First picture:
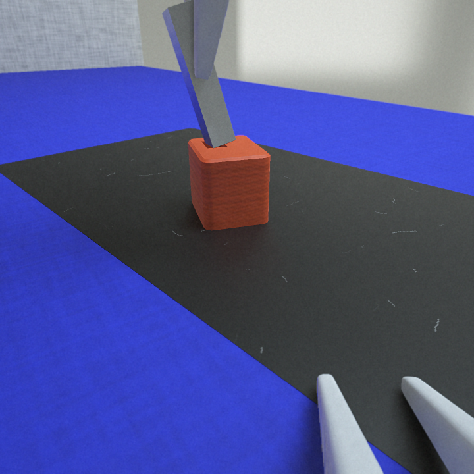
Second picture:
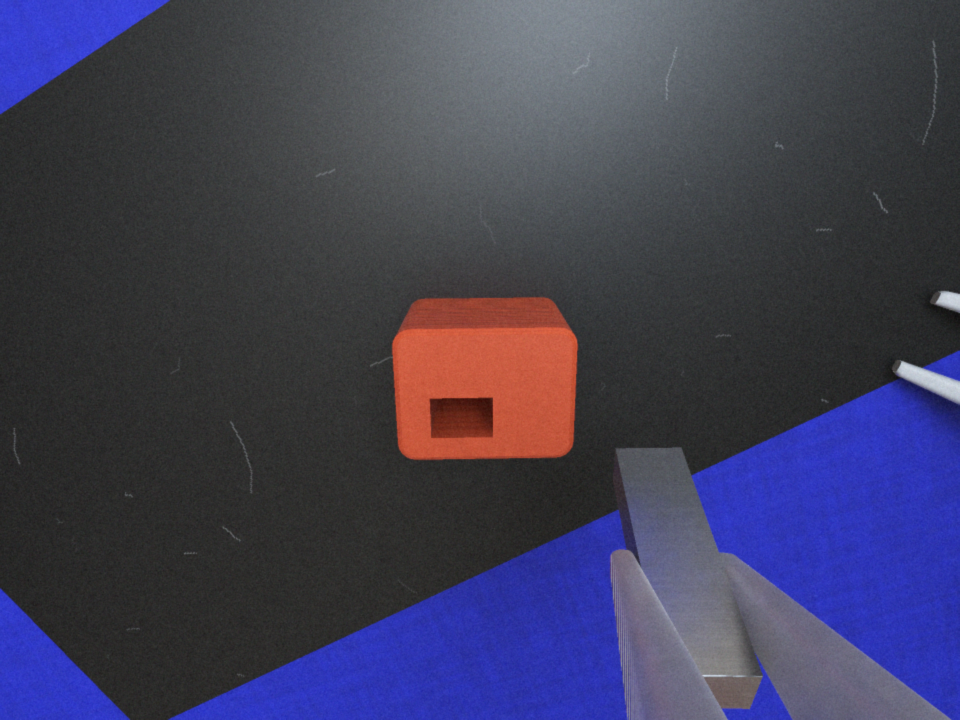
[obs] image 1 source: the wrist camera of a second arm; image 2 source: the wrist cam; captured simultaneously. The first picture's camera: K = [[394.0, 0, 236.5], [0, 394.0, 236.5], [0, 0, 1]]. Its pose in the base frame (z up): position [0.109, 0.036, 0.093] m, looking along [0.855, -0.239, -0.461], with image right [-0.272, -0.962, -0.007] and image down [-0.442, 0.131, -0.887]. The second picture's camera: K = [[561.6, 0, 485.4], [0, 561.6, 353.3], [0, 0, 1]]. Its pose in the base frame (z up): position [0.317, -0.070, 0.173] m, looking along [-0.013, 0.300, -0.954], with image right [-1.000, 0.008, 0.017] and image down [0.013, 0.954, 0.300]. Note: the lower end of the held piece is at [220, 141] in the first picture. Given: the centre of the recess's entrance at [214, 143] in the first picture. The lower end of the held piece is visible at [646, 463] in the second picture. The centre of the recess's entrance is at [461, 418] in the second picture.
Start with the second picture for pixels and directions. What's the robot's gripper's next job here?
Tilt the held piece's back end 8 degrees right and 14 degrees toward the camera, pivoting on its tip. Twist it 3 degrees clockwise, as seen from its back end. Move the held piece 41.4 mm left and 19.2 mm toward the camera. Then push it straight in.
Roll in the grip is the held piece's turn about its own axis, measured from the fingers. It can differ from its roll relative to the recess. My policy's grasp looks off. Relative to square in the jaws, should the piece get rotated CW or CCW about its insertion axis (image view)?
CW
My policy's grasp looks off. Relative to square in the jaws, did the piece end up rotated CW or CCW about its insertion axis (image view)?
CCW
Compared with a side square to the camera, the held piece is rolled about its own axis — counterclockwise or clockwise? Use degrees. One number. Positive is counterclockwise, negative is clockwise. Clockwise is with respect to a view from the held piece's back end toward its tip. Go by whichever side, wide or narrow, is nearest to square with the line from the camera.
-16
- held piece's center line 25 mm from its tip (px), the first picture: [201, 82]
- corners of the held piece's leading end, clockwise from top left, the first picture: [204, 142], [225, 134], [236, 139], [213, 148]
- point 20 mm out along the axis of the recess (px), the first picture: [212, 106]
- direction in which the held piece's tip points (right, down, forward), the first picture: [0.28, 0.85, 0.45]
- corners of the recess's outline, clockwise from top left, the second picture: [429, 398], [492, 397], [493, 437], [431, 438]
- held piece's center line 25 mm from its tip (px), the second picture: [669, 549]
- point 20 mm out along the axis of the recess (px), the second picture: [459, 454]
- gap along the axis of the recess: 12.5 mm
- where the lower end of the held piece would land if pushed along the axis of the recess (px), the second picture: [632, 440]
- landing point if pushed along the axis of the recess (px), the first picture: [220, 169]
